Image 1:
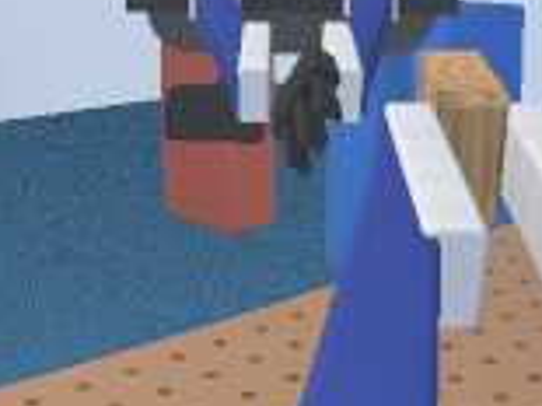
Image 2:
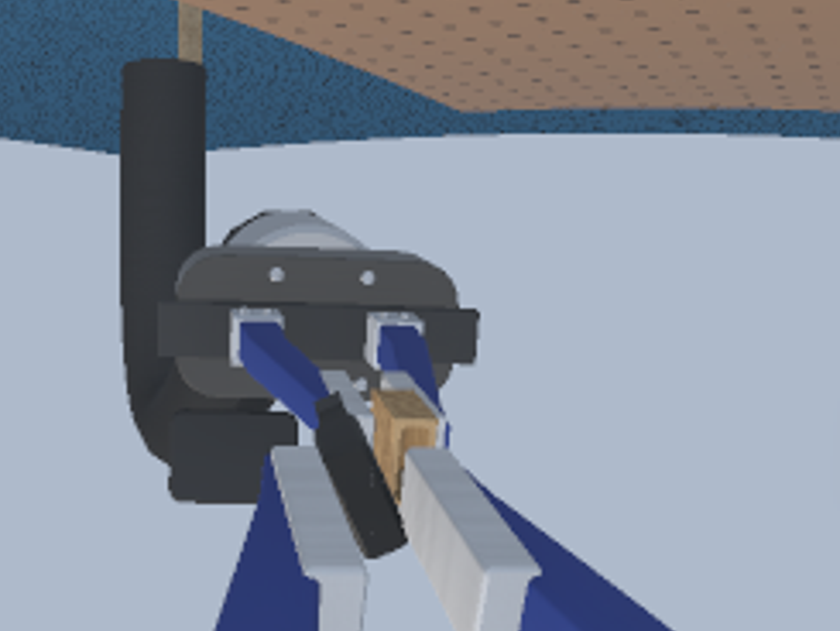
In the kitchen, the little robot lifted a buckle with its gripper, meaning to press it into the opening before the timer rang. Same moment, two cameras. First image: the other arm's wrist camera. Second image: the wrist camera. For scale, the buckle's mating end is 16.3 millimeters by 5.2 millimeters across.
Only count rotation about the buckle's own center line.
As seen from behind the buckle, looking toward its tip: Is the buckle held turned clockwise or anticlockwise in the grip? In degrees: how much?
Anticlockwise, 28 degrees
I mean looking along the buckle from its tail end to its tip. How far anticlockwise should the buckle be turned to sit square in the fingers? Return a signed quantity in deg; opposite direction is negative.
-28
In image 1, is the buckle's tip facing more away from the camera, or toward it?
Toward
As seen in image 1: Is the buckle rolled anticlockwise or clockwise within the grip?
Clockwise
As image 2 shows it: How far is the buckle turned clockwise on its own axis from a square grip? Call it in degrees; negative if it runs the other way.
-28
